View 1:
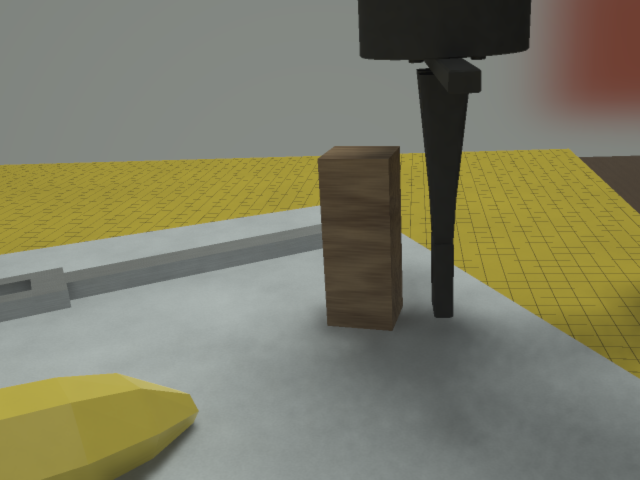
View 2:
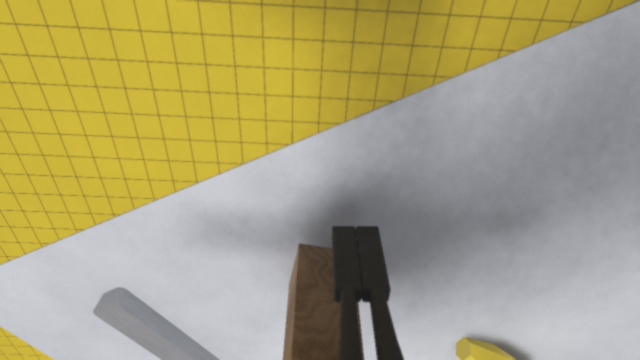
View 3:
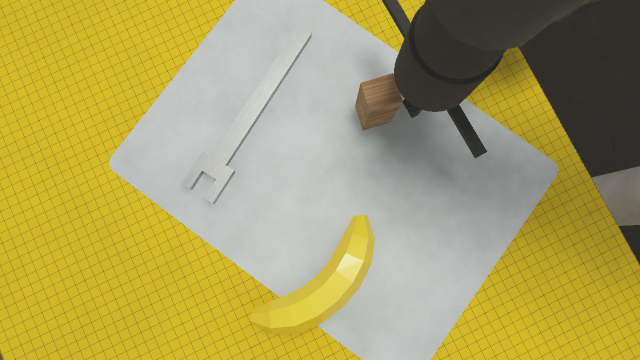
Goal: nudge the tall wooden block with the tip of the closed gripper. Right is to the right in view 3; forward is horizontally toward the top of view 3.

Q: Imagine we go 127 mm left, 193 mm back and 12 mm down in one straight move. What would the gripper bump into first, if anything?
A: The tall wooden block
